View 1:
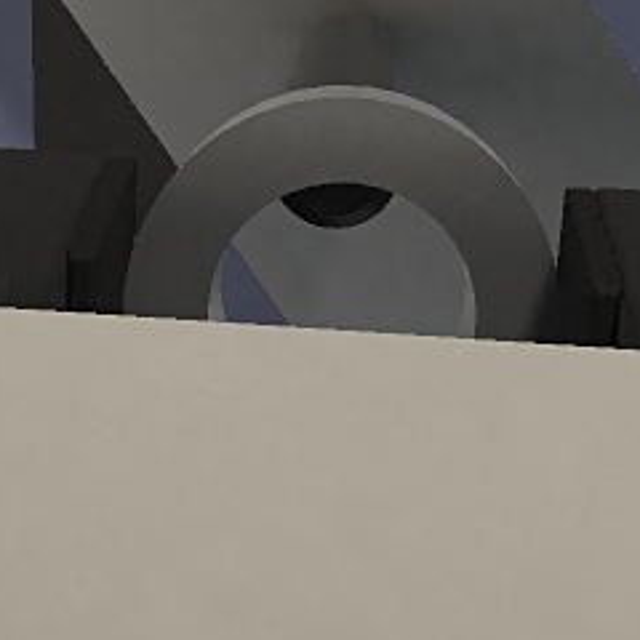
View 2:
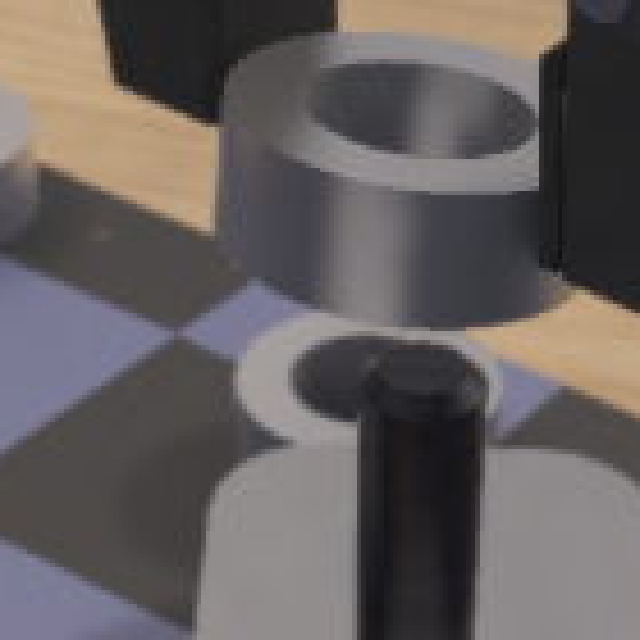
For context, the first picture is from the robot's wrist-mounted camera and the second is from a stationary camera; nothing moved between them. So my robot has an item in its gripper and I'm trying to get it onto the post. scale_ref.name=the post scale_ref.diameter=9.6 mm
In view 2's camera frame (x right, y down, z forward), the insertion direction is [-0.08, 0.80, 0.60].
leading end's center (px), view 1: (343, 285)
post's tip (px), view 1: (334, 169)
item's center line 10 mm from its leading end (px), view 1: (342, 314)
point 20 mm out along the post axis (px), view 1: (327, 248)
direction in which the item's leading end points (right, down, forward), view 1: [0.01, -0.13, 0.99]
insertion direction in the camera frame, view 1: [0.02, -0.26, 0.97]
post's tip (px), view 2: (424, 367)
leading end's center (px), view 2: (403, 242)
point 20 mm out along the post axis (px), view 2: (432, 132)
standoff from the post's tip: 13.5 mm
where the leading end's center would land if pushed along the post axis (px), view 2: (399, 399)
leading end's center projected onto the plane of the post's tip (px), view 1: (346, 229)
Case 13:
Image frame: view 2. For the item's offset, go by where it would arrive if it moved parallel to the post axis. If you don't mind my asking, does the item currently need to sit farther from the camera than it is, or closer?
farther
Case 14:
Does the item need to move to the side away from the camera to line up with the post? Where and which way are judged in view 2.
Yes
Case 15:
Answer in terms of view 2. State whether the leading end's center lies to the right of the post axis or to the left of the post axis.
left
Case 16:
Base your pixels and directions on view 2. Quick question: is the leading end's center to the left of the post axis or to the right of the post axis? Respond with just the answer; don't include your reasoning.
left
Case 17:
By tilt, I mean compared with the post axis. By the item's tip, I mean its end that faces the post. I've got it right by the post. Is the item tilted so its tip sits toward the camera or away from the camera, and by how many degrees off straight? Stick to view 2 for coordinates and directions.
Tip toward the camera, 5.9°
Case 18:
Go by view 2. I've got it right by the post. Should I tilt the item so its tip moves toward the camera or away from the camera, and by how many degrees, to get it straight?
Tip away from the camera, 5.9°
